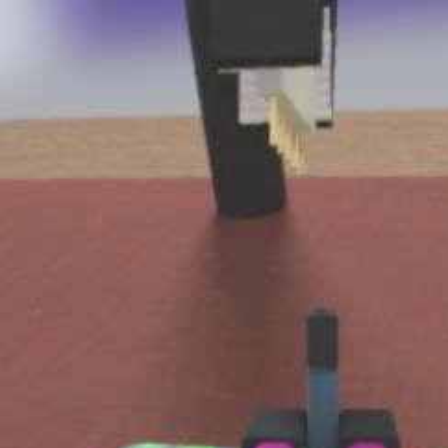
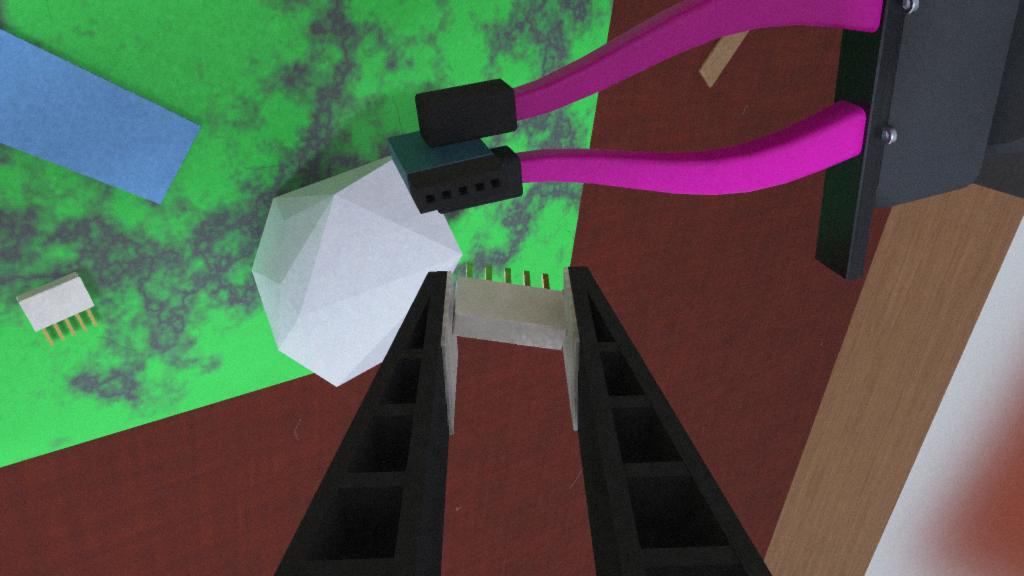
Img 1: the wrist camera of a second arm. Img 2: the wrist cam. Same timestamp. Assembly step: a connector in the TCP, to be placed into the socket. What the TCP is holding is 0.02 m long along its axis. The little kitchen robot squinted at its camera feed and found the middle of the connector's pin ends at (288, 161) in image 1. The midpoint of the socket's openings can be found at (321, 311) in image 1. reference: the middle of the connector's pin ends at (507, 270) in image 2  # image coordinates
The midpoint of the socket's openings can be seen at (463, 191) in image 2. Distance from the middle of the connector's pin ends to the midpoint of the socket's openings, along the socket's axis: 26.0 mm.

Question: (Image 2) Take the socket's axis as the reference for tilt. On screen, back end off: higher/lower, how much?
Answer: Lower, 2°
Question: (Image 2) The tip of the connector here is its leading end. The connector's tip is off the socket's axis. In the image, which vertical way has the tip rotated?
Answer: Up
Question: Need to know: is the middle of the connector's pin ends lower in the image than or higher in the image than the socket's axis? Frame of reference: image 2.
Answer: Lower
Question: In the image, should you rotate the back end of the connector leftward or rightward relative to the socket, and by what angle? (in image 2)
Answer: Rightward, 16°
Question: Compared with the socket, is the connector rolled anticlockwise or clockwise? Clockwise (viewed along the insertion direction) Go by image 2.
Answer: Clockwise
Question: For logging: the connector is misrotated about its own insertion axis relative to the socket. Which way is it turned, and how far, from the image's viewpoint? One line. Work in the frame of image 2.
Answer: clockwise 17 degrees
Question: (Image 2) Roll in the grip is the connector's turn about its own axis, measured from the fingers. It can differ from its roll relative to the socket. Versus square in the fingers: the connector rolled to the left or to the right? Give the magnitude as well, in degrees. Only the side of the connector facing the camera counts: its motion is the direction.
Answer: Right, 12°
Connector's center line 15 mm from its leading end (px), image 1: (287, 76)
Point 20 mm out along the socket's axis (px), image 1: (320, 197)
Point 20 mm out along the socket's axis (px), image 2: (490, 230)
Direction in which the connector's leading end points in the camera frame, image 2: [-0.02, -0.52, 0.85]
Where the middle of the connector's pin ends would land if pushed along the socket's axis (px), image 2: (471, 214)
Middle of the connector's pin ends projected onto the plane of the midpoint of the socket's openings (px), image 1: (290, 312)
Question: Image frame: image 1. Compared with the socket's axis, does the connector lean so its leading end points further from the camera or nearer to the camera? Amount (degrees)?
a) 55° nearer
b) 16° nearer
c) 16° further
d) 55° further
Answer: b
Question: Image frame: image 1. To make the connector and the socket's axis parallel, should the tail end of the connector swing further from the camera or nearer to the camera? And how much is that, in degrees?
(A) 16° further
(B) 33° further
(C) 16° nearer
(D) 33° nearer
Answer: C
